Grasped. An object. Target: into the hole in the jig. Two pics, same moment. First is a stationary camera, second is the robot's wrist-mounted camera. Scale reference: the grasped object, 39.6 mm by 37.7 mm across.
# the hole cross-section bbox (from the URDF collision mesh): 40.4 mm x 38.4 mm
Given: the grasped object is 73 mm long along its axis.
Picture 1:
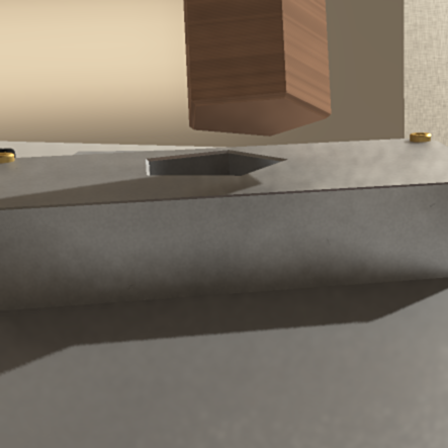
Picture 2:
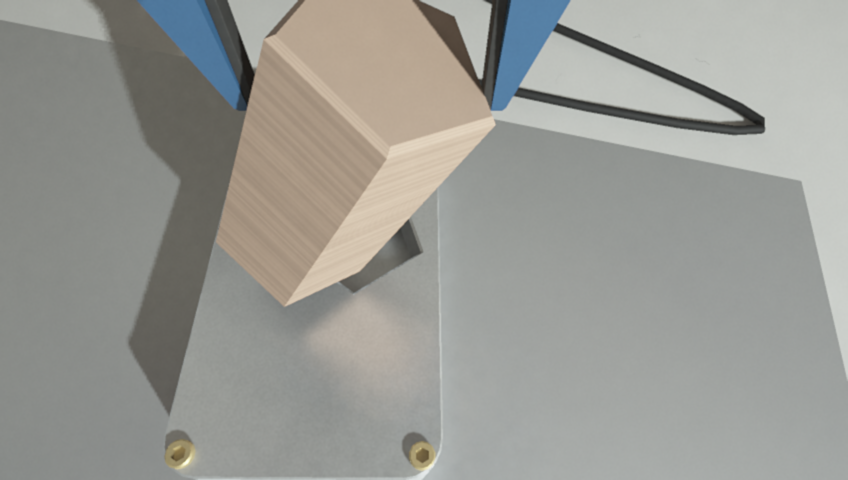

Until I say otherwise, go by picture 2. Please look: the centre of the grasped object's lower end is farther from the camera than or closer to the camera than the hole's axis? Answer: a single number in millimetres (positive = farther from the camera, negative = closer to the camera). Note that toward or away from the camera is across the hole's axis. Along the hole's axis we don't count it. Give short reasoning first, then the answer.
Picture 2: leading end at [294, 238], hole at [358, 231]
Picture 1: leading end at [254, 118], hole at [210, 163]
Let g be the gap along the axis, d the offset away from picture 2's camera, and s the offset to the right in picture 2
s ≈ -19.3 mm
In picture 2 it looks 0.2 mm out along the axis: 0.52 g + 0.85 d + 0.1 s = 0.2
In picture 1 it looks 11.2 mm out along the axis: 0.98 g - 0.06 d + 0.16 s = 11.2
Solving: g = 14.2 mm, d = -6.2 mm
Answer: -6.2
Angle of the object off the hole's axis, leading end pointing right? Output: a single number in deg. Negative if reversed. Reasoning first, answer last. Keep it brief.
Leading end at [294, 238]
50 mm back along its center line: [350, 135]
If it were straight, that would be at [247, 109]
The difference has a component of 93.9 px right
At about 5.14 px/mm, that's 93.9 / 5.14 = 18.3 mm
Its top leans asin(18.3 / 50) = 21° that way, so its leading end points left
Answer: -21
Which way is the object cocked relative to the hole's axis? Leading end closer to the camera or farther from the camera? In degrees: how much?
Farther, 10 degrees
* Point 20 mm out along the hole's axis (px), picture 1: [205, 91]
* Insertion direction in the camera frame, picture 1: [0.01, 0.93, 0.36]
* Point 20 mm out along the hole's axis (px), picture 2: [354, 195]
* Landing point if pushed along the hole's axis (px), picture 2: [302, 261]
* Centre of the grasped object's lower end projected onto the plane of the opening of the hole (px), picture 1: [257, 171]
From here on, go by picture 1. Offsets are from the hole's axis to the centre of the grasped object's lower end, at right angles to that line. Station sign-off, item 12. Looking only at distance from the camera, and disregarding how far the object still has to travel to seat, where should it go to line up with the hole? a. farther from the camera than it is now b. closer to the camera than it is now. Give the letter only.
a
